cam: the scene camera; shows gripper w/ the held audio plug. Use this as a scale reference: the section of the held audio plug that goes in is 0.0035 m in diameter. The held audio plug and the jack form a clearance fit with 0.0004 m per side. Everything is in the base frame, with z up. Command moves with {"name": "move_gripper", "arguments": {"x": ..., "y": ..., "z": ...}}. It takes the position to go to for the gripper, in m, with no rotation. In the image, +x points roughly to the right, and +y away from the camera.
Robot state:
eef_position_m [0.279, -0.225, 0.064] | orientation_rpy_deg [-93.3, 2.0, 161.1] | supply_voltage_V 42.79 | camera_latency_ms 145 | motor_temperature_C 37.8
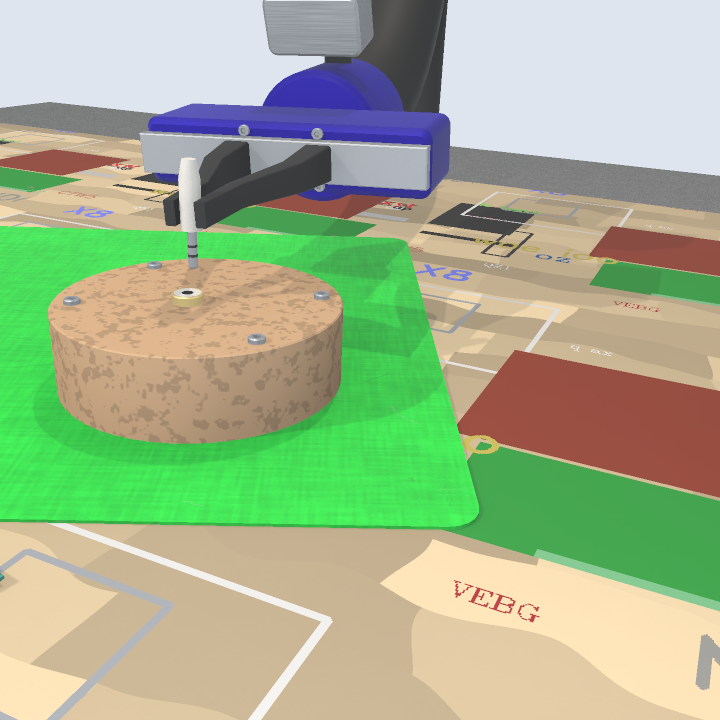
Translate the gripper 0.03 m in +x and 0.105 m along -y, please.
{"name": "move_gripper", "arguments": {"x": 0.309, "y": -0.330, "z": 0.064}}
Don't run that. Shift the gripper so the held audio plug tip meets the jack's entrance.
{"name": "move_gripper", "arguments": {"x": 0.276, "y": -0.225, "z": 0.054}}
